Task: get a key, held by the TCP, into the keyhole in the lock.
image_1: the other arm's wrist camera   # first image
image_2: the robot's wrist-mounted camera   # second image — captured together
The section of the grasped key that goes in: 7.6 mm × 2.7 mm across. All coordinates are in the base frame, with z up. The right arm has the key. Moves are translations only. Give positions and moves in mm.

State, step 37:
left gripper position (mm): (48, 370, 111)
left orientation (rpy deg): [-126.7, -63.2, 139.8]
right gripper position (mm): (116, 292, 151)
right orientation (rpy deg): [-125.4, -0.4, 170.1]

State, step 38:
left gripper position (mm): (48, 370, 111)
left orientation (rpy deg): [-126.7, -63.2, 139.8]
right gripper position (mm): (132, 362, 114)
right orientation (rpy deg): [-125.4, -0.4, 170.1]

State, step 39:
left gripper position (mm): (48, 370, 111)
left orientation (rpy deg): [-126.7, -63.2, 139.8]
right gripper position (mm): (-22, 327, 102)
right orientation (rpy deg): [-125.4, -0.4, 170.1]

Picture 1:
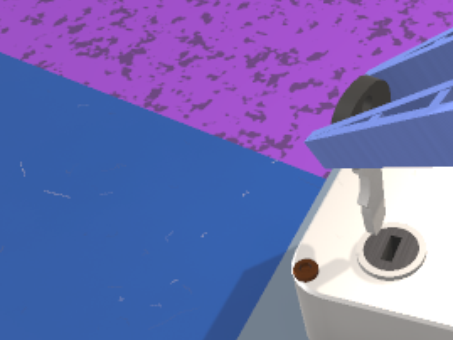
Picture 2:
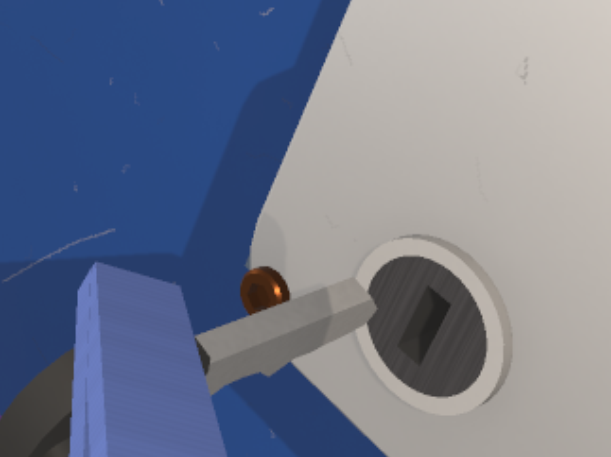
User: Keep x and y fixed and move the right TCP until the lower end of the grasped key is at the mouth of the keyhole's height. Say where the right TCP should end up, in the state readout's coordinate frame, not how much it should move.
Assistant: (-22, 327, 97)
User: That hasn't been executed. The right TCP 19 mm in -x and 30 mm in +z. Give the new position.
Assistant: (-41, 327, 132)
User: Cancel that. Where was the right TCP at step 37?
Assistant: (116, 292, 151)
